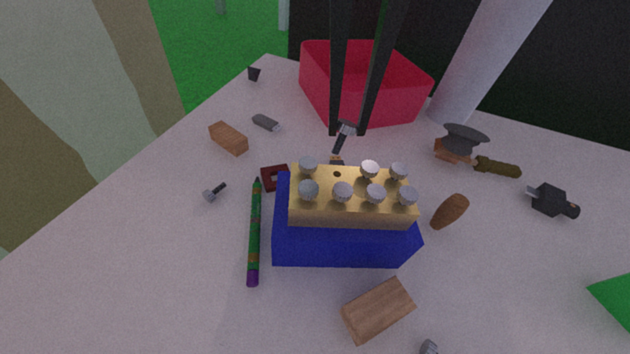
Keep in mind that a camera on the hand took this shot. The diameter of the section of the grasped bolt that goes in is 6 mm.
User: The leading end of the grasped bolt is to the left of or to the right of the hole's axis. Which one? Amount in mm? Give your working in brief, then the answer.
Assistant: Leading end at (334, 153), hole at (337, 174)
Gap along the axis ≈ 22.2 mm
Pushed straight in, it lands at (329, 173)
Its miss has a component of 7.5 px to the left
Scale that way ≈ 1.28 px/mm
Offset = 7.5 / 1.28 = 5.9 mm
So: 5.9 mm left

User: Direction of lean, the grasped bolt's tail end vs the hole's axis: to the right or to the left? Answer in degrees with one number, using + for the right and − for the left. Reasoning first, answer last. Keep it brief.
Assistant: Leading end at (334, 153)
20 mm back along its center line: (346, 127)
If it were straight, that would be at (340, 130)
The difference has a component of 4.8 px to the right
At about 1.52 px/mm, that's 4.8 / 1.52 = 3.2 mm
Its tail end leans asin(3.2 / 20) = 9° that way, so its leading end points to the left
So: 9

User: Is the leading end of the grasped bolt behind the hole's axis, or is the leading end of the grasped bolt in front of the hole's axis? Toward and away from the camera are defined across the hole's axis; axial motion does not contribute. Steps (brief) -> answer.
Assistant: Leading end at (334, 153), hole at (337, 174)
Gap along the axis ≈ 22.2 mm
Pushed straight in, it lands at (329, 173)
Its miss has a component of 1.7 px toward the viewer
Scale that way ≈ 0.93 px/mm
Offset = 1.7 / 0.93 = 1.8 mm
So: in front

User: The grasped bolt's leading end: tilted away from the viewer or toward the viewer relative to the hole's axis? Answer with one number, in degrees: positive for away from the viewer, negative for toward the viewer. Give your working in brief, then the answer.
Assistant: If it were straight, the grasped bolt would be seen about 48° from end-on
It's seen about 67° from end-on
Its tail end leans 67 - 48 = 19° away from the viewer, so its leading end points toward the viewer
So: -19
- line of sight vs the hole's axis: 43 degrees
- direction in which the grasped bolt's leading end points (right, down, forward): [-0.35, 0.79, 0.50]
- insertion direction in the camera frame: [-0.12, 0.65, 0.75]
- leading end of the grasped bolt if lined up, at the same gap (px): (343, 153)
